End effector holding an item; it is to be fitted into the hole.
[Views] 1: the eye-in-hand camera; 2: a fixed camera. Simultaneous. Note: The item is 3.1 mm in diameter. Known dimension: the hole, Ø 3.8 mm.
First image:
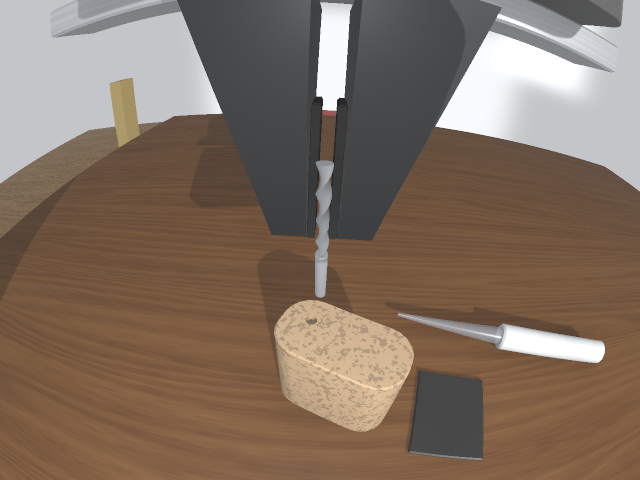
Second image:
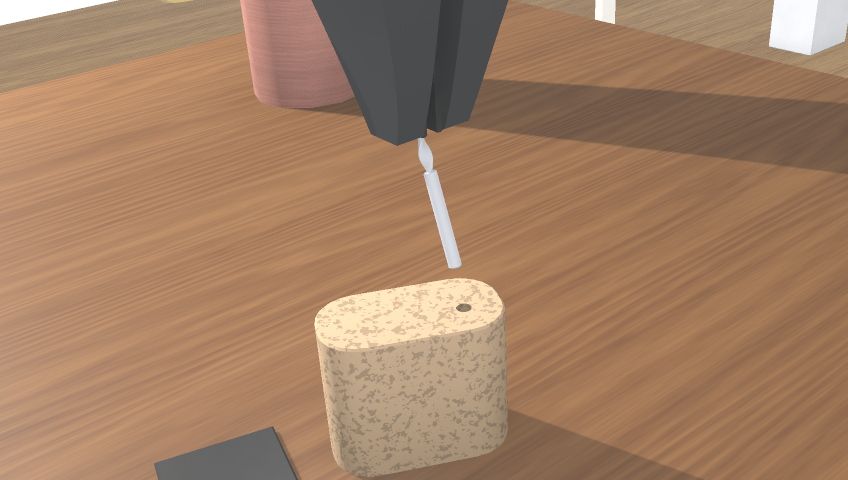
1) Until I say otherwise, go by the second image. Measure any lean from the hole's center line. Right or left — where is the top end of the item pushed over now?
It is pushed over to the left.

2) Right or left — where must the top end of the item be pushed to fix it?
It must be pushed to the right.

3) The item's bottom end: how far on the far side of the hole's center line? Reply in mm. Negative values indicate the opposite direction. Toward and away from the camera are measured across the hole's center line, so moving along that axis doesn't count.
-2

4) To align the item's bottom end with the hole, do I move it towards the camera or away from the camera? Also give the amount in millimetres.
2 mm away

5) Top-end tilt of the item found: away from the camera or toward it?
The top end is tilted 17° away from the camera.
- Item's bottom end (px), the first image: x=320, y=293
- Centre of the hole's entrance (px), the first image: x=311, y=320
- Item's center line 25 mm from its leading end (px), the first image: x=321, y=248
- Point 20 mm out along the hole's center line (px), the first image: x=313, y=275
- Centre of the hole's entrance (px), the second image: x=463, y=307
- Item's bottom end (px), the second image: x=455, y=267
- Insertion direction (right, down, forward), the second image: [0.06, 0.87, 0.48]
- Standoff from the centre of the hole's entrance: 12 mm
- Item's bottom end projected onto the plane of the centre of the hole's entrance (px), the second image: x=457, y=312
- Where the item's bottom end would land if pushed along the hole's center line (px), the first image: x=318, y=319

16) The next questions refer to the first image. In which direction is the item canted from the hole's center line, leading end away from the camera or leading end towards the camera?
Away

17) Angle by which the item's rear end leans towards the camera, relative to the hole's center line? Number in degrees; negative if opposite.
20
